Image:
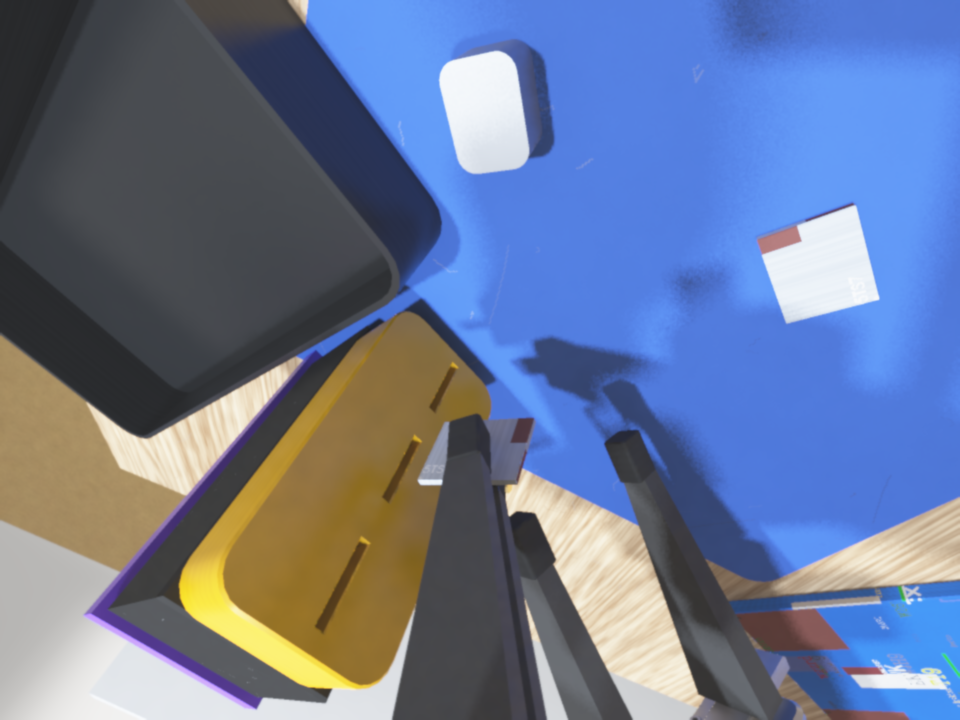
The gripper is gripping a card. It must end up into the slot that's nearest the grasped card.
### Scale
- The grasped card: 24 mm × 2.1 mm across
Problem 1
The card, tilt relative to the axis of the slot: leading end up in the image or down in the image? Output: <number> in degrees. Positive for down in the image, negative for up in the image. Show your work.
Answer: Leading end at (432, 451)
30 mm back along its center line: (520, 449)
If it were straight, that would be at (502, 424)
The difference has a component of 29.7 px down in the image
At about 3.54 px/mm, that's 29.7 / 3.54 = 8.4 mm
Its tail end leans asin(8.4 / 30) = 16° that way, so its leading end points up in the image
Answer: -16
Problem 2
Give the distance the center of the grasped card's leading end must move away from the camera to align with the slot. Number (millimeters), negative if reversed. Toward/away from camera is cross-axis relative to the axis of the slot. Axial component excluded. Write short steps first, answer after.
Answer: Leading end at (432, 451), slot at (402, 467)
Gap along the axis ≈ 10.3 mm
Pushed straight in, it lands at (412, 459)
Its miss has a component of 11.6 px away from the camera
Scale that way ≈ 2.36 px/mm
Offset = 11.6 / 2.36 = 4.9 mm
Answer: -4.9
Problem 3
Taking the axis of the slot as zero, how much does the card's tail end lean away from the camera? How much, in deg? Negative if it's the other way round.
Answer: 12
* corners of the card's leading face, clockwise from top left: (444, 422), (446, 426), (420, 484), (417, 479)
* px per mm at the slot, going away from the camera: 2.4
